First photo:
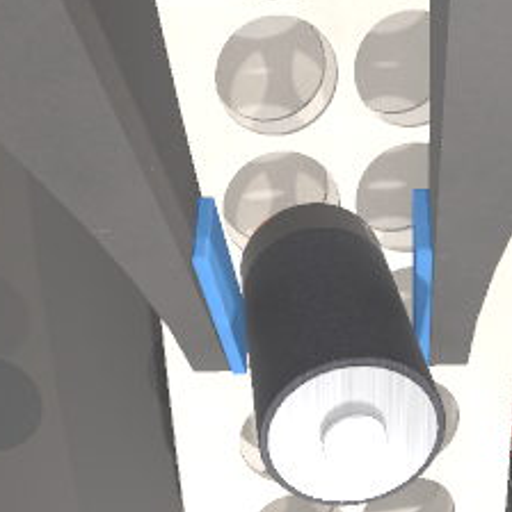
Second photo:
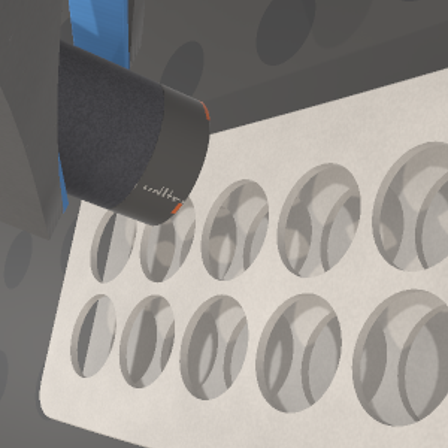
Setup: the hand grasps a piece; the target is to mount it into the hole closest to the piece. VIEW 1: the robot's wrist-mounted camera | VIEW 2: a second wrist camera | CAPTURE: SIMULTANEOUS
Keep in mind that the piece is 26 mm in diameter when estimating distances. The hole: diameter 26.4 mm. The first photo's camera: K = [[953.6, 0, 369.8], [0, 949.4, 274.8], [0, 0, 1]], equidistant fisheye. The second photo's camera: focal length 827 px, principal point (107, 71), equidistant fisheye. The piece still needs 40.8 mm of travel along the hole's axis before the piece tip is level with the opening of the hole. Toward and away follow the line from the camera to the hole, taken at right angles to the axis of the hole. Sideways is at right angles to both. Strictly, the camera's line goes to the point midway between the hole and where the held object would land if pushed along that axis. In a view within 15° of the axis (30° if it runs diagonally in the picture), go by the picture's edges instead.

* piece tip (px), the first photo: (312, 267)
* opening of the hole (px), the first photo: (281, 208)
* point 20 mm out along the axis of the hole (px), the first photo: (296, 238)
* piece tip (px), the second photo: (174, 163)
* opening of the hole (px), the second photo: (317, 219)
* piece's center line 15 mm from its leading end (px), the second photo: (106, 135)
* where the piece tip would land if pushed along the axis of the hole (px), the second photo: (322, 217)
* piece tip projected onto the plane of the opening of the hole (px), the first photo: (279, 201)
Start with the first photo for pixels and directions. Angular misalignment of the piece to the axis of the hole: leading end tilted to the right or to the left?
right
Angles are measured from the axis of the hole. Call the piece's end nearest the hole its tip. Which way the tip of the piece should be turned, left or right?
It should be turned to the left.
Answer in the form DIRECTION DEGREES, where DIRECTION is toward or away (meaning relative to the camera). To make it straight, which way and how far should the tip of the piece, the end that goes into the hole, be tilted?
away 5
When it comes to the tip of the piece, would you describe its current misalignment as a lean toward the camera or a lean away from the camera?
Toward
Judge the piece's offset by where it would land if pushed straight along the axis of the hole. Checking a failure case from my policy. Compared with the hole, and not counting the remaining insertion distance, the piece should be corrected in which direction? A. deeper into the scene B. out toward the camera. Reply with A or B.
A
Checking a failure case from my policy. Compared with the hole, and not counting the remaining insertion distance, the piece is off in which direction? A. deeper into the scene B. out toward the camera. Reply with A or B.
B
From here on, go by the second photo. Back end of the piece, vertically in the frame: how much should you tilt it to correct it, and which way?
2°, down
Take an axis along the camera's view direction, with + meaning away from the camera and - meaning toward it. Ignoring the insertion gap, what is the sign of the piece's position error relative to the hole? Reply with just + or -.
-
